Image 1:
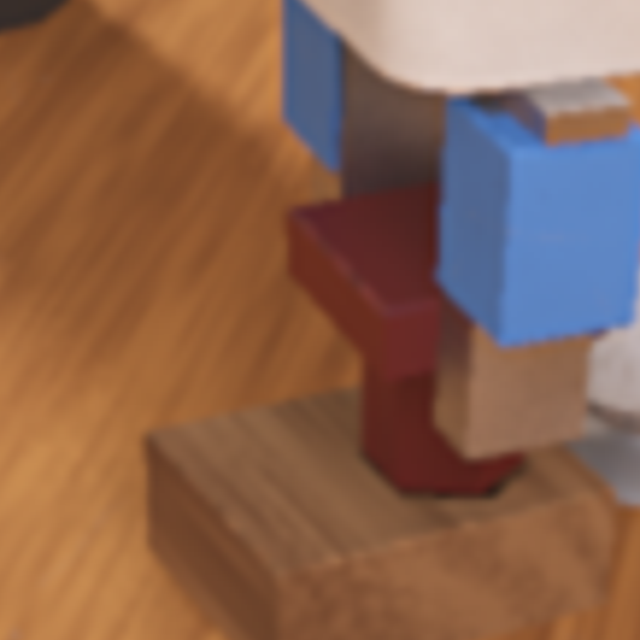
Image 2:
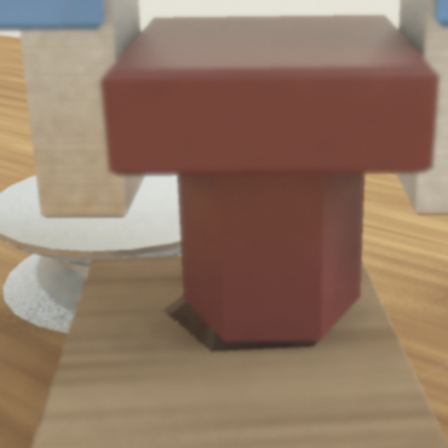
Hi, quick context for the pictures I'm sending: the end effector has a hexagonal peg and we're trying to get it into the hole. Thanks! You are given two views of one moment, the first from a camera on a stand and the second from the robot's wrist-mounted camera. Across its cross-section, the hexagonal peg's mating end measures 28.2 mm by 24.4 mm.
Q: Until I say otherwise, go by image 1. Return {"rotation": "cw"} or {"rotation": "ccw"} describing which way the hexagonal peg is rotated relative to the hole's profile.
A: {"rotation": "cw"}

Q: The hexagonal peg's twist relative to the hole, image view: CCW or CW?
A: CW

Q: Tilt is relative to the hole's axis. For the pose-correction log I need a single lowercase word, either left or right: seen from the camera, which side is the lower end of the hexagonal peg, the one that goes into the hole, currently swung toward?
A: right

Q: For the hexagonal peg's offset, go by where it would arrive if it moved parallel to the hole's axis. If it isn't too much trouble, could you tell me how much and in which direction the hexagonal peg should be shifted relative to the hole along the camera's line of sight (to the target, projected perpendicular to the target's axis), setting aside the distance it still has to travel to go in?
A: 3.0 mm away from the camera

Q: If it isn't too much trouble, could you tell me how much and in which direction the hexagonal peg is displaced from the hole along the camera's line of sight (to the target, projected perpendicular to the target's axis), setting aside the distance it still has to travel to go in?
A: 3.0 mm toward the camera
